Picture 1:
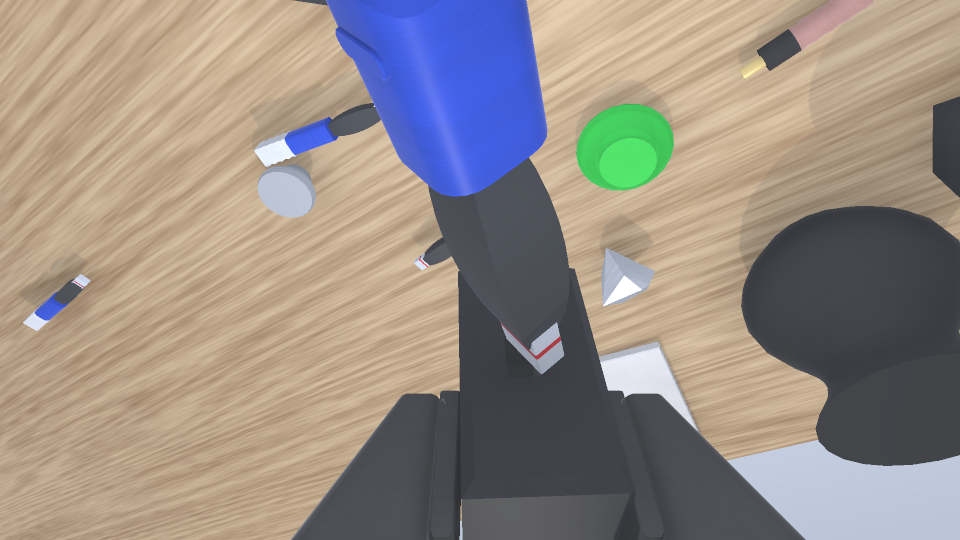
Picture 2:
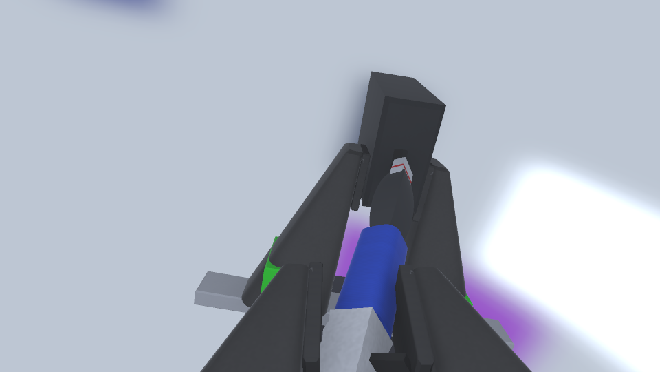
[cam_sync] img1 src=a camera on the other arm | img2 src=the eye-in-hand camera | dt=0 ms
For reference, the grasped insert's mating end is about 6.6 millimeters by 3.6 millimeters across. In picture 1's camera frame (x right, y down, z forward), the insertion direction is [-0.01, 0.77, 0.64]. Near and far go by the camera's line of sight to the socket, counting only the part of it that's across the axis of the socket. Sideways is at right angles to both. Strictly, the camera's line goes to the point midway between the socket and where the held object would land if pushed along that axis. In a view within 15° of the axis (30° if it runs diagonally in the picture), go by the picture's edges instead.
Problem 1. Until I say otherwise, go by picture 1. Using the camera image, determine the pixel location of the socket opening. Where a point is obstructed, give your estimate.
[522, 354]

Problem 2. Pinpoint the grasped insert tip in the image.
[535, 347]

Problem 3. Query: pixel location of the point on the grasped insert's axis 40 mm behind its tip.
[438, 39]

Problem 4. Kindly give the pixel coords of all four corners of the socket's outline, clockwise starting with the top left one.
[503, 333], [535, 332], [542, 376], [508, 377]

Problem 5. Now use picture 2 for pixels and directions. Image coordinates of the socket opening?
[398, 160]

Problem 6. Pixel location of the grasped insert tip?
[403, 167]

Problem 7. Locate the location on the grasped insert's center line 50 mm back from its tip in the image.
[366, 306]

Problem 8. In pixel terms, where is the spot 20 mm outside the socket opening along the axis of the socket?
[410, 189]

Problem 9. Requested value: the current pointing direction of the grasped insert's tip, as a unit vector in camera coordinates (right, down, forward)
[0.29, -0.56, 0.77]

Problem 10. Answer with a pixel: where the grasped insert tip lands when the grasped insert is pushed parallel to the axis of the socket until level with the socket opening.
[402, 164]

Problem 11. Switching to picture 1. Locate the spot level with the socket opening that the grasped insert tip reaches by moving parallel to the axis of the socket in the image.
[533, 360]

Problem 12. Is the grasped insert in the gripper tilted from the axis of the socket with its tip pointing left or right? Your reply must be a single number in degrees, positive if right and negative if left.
+11

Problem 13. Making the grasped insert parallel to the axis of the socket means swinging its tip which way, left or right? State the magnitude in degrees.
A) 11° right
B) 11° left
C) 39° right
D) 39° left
B

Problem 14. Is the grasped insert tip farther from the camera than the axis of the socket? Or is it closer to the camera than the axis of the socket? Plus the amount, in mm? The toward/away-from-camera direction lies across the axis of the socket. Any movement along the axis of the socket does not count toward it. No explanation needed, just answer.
Closer, 0.7 mm

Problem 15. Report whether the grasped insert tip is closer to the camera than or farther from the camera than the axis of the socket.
Closer

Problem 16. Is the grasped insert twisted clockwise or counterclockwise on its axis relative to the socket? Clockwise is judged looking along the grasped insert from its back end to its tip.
Counterclockwise

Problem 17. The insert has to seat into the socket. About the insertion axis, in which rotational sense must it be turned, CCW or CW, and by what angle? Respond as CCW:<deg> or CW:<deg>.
CW:33

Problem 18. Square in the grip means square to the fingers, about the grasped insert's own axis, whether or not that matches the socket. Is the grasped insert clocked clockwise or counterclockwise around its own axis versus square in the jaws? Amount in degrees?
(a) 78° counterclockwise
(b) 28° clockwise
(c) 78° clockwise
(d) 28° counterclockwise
d

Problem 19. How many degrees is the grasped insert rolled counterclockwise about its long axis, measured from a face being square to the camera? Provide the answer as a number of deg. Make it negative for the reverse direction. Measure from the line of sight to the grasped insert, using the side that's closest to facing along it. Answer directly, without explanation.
+25

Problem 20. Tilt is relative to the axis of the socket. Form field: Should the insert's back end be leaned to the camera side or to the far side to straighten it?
The back end should be leaned 15° to the far side.

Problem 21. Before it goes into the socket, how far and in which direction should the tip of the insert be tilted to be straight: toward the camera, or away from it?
15° toward the camera

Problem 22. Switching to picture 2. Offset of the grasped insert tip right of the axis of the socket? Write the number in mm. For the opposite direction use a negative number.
+0.6
